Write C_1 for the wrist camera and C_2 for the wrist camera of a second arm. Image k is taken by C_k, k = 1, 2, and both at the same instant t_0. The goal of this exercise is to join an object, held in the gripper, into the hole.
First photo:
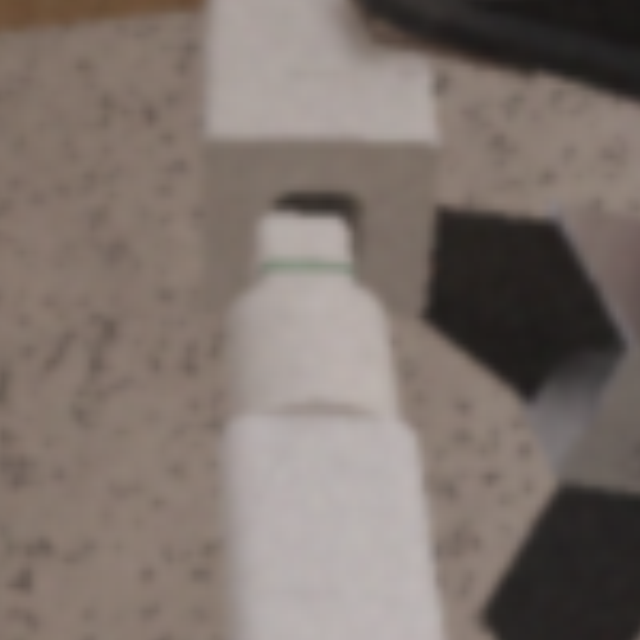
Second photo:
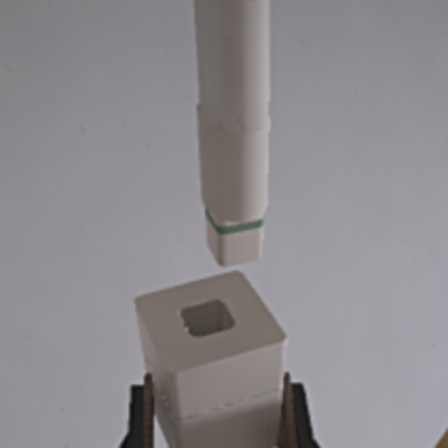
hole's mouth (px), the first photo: [317, 230]
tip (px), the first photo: [299, 249]
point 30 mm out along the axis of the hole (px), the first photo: [325, 506]
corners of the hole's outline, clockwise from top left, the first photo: [273, 193], [364, 196], [359, 265], [271, 263]
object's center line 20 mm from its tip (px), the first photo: [317, 440]
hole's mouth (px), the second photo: [207, 317]
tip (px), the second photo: [233, 250]
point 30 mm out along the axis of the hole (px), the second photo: [193, 115]
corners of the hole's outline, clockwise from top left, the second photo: [176, 309], [220, 297], [238, 325], [192, 338]
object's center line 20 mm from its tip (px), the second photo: [232, 115]
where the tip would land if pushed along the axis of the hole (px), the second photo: [235, 301]
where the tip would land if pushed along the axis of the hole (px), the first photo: [297, 178]

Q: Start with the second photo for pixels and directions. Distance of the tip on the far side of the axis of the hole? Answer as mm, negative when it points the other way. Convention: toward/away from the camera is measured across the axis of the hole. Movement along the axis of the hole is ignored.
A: 3.2

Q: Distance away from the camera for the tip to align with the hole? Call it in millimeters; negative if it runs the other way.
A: -3.2

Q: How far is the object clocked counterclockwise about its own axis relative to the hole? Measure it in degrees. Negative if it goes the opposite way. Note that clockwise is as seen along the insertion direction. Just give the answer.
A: -3

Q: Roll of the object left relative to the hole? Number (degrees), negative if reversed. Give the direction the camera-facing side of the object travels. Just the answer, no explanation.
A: 3

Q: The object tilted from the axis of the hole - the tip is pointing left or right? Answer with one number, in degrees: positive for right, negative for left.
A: -1

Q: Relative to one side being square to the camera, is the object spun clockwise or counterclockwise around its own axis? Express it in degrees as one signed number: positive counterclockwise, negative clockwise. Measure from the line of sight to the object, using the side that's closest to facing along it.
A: 20

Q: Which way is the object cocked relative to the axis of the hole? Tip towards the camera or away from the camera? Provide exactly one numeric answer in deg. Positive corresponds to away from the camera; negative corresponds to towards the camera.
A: 2

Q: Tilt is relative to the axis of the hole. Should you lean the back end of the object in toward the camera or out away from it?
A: away
